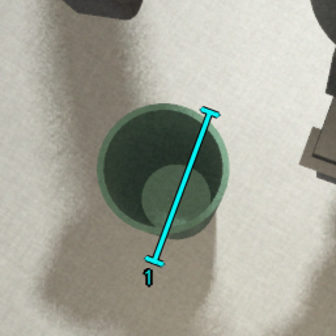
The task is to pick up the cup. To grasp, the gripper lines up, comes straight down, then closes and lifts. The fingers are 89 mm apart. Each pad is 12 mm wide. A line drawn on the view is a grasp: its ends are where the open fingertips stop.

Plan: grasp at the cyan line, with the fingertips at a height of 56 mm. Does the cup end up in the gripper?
Yes.
